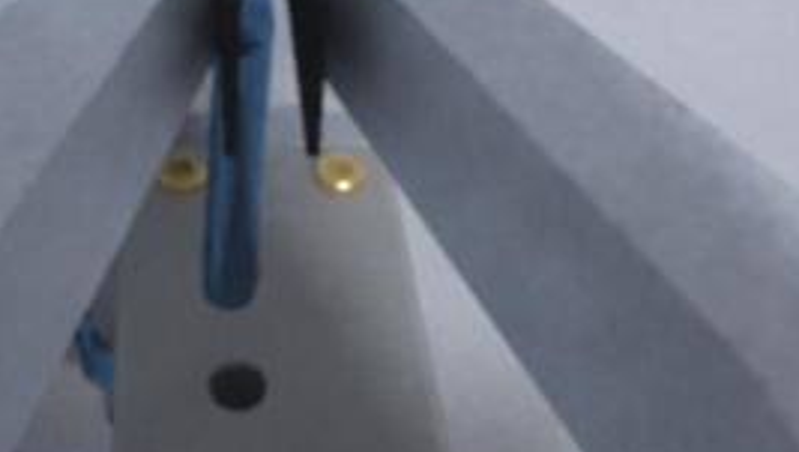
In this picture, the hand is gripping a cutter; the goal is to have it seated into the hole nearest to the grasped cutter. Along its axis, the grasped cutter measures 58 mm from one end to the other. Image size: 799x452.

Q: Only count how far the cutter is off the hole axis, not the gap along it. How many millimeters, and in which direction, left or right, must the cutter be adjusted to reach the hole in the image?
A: 0.9 mm, right
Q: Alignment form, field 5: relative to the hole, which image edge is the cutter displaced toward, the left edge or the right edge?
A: Left edge
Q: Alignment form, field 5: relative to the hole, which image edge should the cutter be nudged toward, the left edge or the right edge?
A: Right edge
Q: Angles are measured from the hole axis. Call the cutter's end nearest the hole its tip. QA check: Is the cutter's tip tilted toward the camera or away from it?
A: The tip is tilted 2° away from the camera.
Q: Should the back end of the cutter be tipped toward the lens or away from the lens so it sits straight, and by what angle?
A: Away from the lens, 2°
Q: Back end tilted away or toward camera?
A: toward
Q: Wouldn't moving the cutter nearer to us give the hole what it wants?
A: Yes
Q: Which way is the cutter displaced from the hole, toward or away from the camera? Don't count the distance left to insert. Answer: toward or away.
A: away
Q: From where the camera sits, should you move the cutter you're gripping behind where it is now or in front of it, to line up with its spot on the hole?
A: In front
